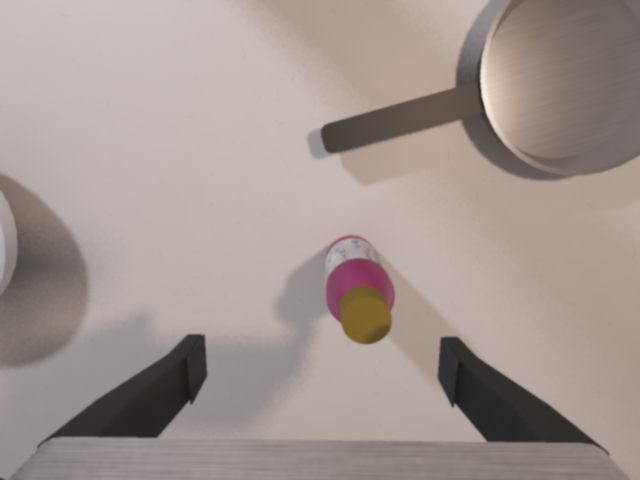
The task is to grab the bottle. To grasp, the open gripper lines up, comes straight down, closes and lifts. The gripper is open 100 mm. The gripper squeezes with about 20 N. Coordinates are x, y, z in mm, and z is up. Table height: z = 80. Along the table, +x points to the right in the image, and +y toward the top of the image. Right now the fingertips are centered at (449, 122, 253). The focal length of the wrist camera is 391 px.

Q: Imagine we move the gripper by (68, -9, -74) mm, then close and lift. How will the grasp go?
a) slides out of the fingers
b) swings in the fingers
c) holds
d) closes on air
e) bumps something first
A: e

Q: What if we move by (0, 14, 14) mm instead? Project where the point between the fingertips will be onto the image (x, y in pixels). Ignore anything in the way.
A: (322, 341)

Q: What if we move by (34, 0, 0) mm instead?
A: (402, 356)

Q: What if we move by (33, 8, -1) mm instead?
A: (399, 340)

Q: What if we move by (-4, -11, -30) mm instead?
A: (313, 345)

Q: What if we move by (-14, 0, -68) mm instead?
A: (299, 299)

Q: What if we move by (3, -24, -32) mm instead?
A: (327, 367)

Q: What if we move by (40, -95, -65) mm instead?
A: (384, 440)

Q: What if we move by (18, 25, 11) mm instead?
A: (368, 311)
